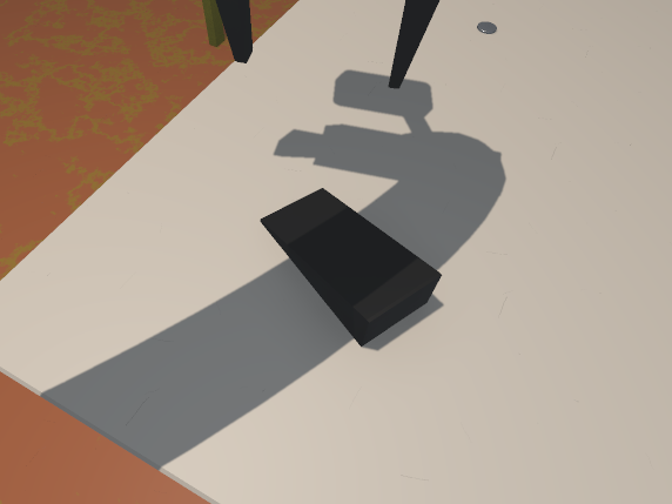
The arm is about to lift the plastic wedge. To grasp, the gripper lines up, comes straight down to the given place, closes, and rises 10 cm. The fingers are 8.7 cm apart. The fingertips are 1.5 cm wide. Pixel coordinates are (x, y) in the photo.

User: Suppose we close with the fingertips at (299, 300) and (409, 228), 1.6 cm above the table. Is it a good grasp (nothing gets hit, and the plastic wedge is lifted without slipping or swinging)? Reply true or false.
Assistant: true
